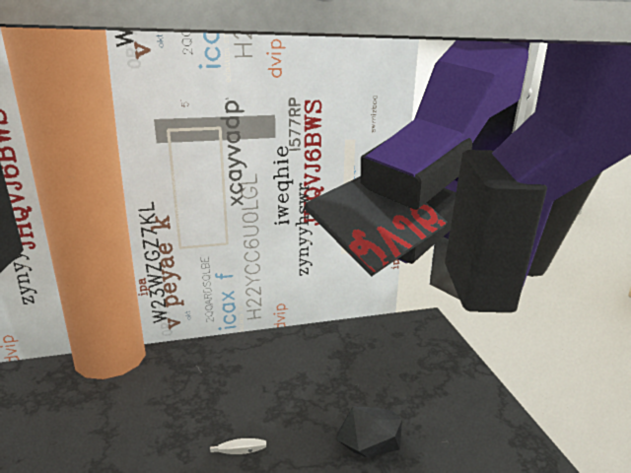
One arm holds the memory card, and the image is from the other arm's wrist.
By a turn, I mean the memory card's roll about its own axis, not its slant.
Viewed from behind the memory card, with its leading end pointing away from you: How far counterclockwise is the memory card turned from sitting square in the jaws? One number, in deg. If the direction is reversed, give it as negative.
22
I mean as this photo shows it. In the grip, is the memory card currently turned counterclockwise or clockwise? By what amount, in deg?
Clockwise, 22 degrees
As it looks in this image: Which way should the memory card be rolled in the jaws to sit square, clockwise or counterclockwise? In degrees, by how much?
Counterclockwise, 22 degrees
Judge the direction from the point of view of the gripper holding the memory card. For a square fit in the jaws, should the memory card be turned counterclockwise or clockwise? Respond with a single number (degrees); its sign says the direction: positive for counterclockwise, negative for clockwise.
-22
